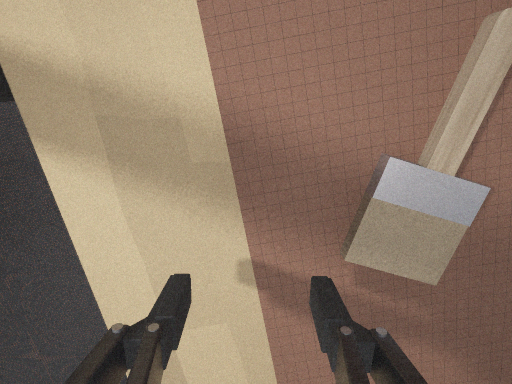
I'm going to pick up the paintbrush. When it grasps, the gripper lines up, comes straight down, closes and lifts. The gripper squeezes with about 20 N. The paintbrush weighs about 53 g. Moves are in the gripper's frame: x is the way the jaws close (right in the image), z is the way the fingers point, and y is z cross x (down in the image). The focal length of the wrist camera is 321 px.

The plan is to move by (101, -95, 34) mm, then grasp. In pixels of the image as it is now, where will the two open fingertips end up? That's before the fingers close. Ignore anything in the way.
(370, 115) and (485, 118)

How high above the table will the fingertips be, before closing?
5 mm

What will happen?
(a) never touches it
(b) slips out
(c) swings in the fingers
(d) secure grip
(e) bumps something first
d
